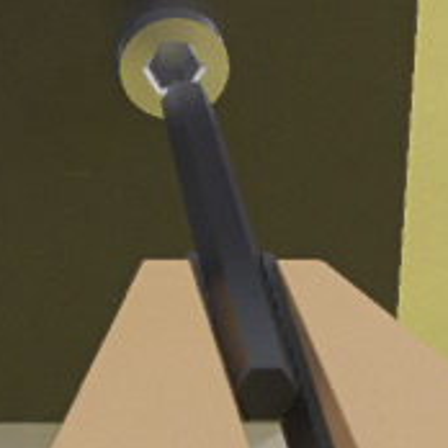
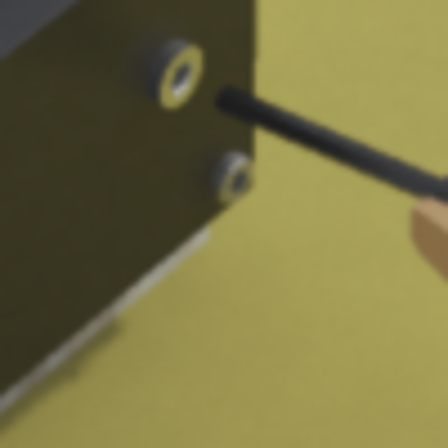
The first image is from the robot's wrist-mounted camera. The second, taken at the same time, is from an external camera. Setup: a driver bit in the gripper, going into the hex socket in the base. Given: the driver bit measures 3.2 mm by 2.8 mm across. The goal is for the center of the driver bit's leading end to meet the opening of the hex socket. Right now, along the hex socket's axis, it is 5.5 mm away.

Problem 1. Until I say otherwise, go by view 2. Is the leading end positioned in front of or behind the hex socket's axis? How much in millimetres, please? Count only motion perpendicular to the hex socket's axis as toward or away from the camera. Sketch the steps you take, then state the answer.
View 2: leading end at [223, 97], hex socket at [181, 77]
View 1: leading end at [185, 101], hex socket at [174, 68]
Let g be the gap along the axis, d the offset away from view 2's camera, and s the offset downward in view 2
s ≈ -0.1 mm
In view 2 it looks 4.9 mm out along the axis: 0.88 g + 0.47 d = 4.9
In view 1 it looks 2.2 mm out along the axis: 0.39 g + 0.82 d + 0.42 s = 2.2
Solving: g = 5.5 mm, d = 0.1 mm
Final answer: 0.1 mm behind
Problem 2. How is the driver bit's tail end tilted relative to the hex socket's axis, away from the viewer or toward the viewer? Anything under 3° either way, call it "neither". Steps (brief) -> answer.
If it were straight, the driver bit would be seen about 62° from end-on
It's seen about 57° from end-on
Its tail end leans 62 - 57 = 5° toward the viewer, so its leading end points away from the viewer
Final answer: Toward
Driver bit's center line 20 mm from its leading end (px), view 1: [215, 209]
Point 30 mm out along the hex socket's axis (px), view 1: [234, 284]
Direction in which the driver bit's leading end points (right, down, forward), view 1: [0.03, -0.19, 0.98]
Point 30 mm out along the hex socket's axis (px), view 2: [408, 193]
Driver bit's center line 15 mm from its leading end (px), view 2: [332, 145]
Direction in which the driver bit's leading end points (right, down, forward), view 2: [-0.78, -0.34, 0.53]
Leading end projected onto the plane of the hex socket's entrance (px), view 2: [182, 77]
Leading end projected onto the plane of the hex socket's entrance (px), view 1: [176, 68]
